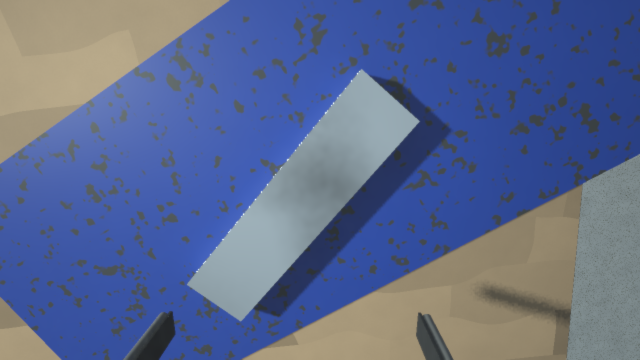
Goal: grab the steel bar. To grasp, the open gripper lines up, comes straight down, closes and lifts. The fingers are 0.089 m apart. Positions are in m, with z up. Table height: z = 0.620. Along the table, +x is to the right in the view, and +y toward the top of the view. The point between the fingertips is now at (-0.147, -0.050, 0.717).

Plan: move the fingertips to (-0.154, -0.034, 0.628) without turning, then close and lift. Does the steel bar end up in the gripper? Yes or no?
No
